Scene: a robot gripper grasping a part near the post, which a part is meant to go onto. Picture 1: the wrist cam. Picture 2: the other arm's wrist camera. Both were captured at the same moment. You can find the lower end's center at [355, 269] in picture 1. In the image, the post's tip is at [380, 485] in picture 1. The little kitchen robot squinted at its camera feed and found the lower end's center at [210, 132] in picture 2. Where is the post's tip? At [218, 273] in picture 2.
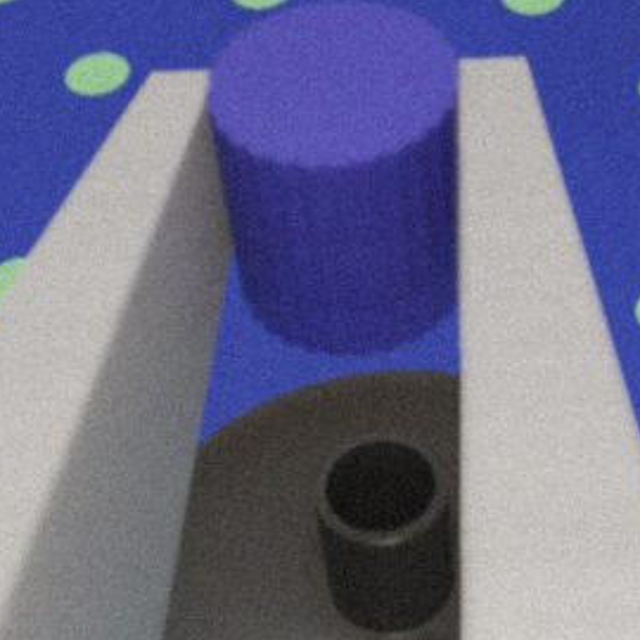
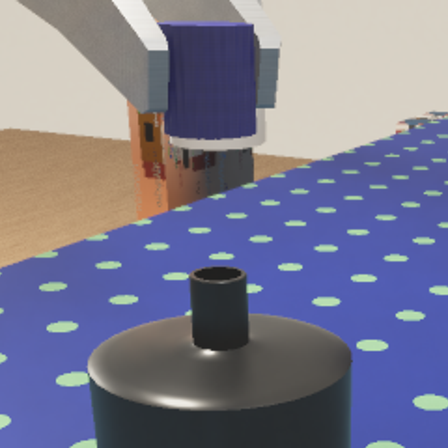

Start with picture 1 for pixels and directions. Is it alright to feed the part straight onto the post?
Yes. It's lined up and straight, so guide it straight on.
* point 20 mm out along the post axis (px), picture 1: [363, 344]
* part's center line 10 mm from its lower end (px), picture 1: [344, 178]
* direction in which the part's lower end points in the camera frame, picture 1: [0.06, 0.71, 0.70]
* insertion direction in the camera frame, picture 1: [0.06, 0.71, 0.70]
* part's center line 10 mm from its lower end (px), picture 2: [208, 79]
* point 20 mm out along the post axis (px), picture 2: [213, 178]
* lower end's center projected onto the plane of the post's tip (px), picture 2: [217, 273]
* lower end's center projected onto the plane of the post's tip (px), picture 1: [381, 484]
